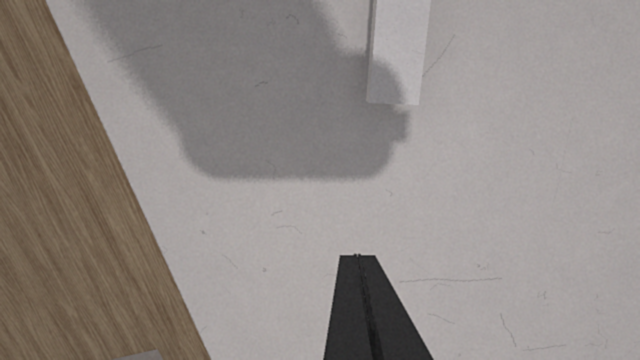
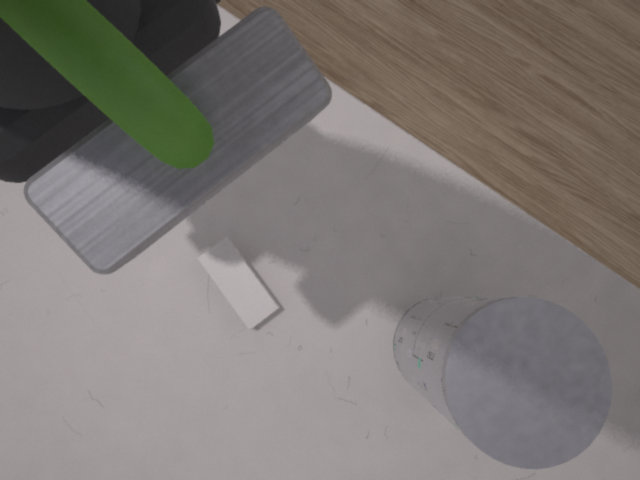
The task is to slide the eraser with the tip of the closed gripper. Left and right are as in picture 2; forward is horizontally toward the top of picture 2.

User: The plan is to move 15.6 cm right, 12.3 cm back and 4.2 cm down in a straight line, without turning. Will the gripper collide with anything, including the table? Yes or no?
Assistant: Yes
